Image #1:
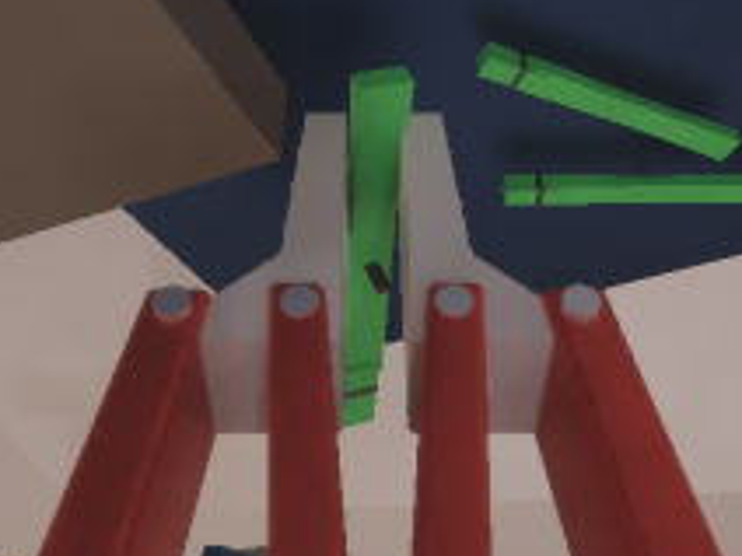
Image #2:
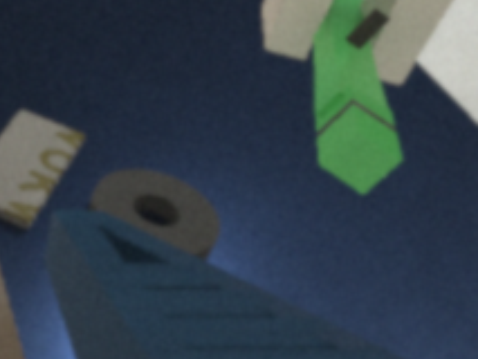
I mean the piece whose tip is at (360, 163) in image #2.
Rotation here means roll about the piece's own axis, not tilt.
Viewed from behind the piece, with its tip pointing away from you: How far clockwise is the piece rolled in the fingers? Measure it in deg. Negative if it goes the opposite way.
-20
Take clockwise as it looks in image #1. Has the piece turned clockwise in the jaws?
No
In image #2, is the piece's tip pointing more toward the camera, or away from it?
Toward
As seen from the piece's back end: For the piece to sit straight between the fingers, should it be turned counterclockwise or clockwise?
Clockwise
